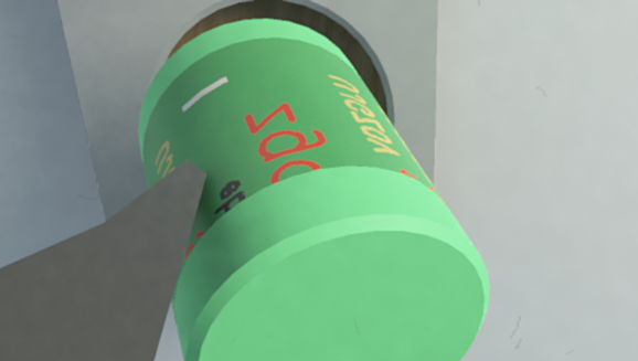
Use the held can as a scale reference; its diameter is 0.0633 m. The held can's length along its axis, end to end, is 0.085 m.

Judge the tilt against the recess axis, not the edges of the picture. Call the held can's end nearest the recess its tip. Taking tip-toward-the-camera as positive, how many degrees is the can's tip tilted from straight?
10 degrees

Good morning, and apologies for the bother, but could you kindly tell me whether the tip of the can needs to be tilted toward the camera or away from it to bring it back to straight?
Away

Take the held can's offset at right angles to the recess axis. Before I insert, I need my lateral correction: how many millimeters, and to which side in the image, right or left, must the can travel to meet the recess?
5 mm, right

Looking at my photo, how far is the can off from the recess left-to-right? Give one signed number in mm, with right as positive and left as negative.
-5 mm

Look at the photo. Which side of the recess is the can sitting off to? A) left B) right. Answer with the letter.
A

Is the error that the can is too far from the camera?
No

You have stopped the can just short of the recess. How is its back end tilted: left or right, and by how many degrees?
Right, 20°

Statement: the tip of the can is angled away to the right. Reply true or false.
false

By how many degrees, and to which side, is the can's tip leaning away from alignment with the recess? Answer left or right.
20 degrees, left
